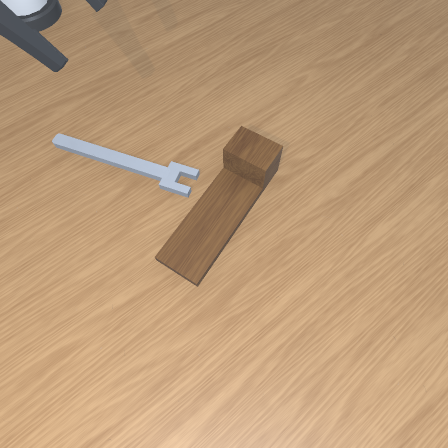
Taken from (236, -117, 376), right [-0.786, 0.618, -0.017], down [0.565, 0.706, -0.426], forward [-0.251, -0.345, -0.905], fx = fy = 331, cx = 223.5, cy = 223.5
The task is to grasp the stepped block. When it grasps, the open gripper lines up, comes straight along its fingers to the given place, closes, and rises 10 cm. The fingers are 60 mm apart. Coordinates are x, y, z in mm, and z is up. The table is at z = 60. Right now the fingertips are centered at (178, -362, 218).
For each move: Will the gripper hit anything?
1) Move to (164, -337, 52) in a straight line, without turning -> Yes
